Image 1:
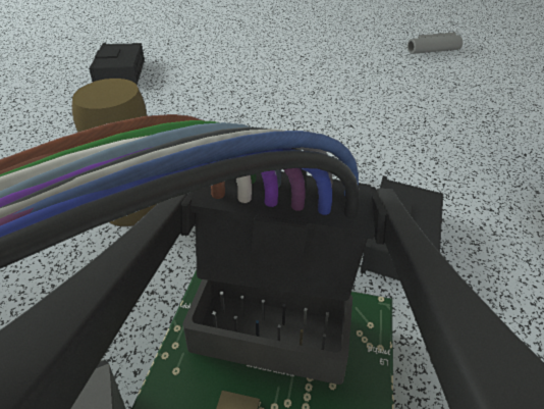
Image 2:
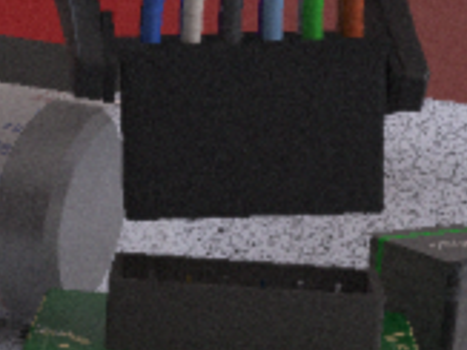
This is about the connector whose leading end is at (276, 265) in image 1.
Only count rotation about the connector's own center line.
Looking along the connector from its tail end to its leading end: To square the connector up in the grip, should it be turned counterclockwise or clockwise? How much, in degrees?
counterclockwise, 4°
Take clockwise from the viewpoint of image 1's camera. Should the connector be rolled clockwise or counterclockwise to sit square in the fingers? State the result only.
counterclockwise
